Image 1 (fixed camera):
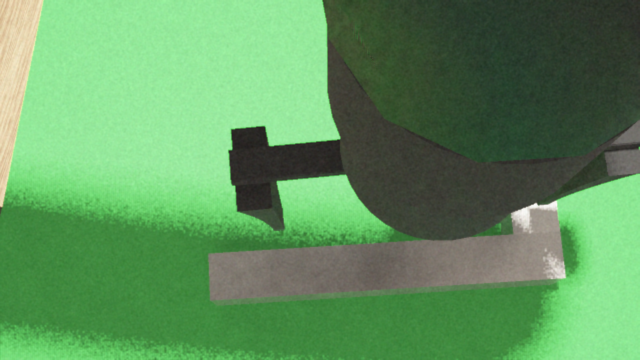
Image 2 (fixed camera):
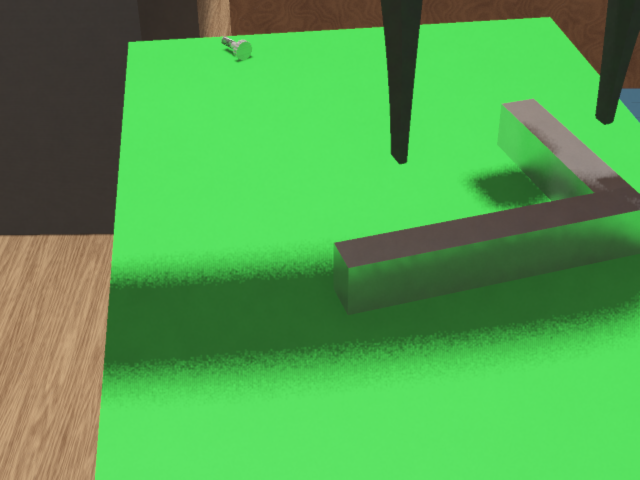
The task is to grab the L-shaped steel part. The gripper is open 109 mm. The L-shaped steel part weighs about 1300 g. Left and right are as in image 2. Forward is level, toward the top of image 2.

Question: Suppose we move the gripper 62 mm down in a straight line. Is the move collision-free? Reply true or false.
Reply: false
